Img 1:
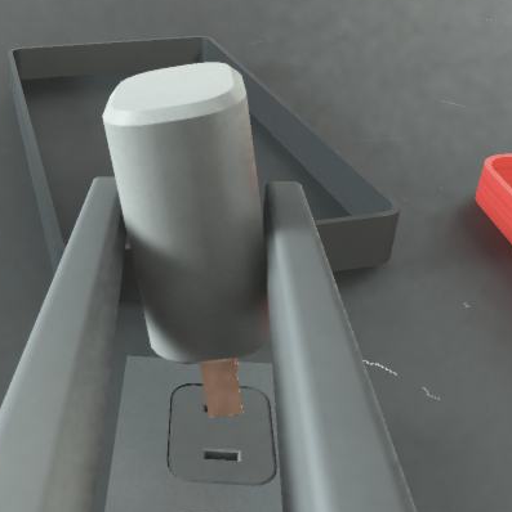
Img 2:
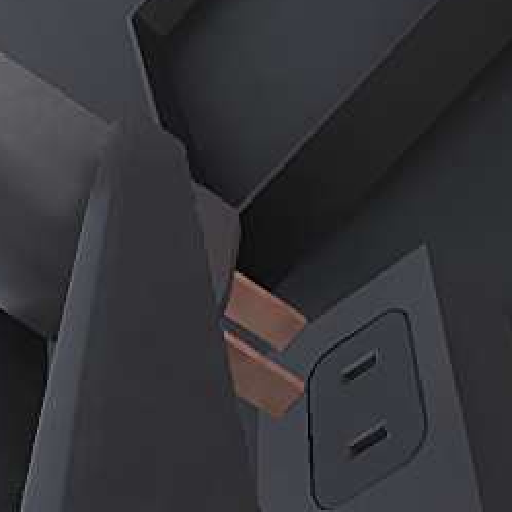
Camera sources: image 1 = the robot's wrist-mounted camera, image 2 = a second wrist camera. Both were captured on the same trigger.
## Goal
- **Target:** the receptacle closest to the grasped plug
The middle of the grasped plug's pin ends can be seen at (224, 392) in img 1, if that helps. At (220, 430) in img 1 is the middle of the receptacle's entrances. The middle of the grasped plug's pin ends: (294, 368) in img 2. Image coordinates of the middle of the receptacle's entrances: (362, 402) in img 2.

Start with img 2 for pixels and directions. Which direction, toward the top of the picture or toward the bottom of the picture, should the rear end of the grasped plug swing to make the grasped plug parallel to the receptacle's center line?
Up
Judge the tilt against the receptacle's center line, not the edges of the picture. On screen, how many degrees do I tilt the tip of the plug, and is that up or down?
6°, down
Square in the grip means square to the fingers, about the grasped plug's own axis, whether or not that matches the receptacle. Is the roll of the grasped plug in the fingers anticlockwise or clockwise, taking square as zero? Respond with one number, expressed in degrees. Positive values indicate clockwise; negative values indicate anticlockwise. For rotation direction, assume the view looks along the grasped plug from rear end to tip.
-1
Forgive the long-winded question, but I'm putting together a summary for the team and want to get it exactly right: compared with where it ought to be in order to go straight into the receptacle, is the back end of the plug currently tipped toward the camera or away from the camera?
Away
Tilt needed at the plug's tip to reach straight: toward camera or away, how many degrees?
Away, 11°
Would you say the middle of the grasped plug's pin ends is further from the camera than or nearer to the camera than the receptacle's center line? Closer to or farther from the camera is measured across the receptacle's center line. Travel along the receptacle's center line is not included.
Nearer
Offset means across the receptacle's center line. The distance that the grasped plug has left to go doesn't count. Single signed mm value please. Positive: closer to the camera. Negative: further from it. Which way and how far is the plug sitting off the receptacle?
3
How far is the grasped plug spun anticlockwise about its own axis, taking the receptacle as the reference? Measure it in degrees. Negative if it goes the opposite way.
1
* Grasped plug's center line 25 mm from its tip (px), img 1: (205, 281)
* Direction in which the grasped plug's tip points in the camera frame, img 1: [0.18, 0.90, 0.39]
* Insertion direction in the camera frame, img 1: [0.00, 0.87, 0.49]
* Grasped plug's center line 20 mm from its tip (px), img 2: (178, 291)
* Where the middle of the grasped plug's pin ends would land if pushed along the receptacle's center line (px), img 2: (363, 424)
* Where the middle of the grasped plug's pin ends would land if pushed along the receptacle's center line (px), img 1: (220, 444)
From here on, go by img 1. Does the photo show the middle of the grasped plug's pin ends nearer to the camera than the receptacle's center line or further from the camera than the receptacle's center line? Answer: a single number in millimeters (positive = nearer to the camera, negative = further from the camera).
4
